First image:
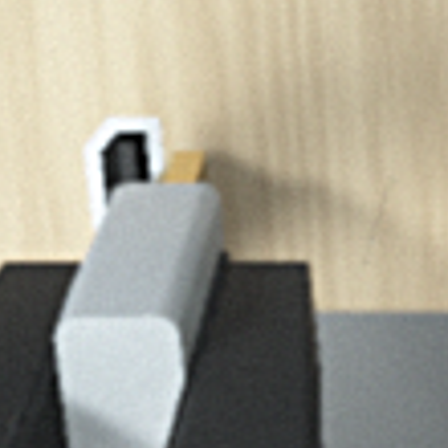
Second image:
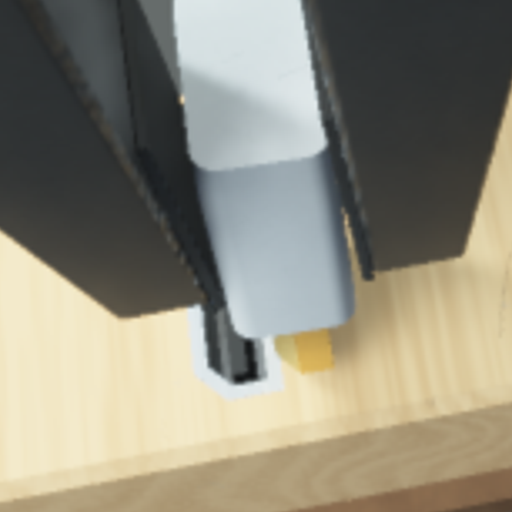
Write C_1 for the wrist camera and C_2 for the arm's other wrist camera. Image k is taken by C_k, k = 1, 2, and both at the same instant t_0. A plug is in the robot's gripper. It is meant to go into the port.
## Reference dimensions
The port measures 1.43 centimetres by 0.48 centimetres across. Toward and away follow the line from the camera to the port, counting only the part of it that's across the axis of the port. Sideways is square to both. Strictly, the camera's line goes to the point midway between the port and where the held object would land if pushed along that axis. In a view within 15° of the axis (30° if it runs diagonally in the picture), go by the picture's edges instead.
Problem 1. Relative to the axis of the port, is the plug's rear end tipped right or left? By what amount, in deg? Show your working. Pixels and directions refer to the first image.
Leading end at (187, 218)
30 mm back along its center line: (131, 388)
If it were straight, that would be at (112, 388)
The difference has a component of 17.3 px right
At about 12.96 px/mm, that's 17.3 / 12.96 = 1.3 mm
Its rear end leans asin(1.3 / 30) = 2° that way, so its leading end points left
So: right, 2°
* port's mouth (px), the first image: (129, 199)
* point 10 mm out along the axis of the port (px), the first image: (103, 248)
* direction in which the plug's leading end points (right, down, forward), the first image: [-0.05, -0.39, 0.92]
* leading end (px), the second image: (296, 300)
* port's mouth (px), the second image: (230, 310)
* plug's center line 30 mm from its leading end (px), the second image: (254, 91)
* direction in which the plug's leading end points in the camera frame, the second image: [-0.04, 0.53, 0.85]
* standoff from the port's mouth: 1.6 mm
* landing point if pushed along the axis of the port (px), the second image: (299, 309)
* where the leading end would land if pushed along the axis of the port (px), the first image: (191, 210)
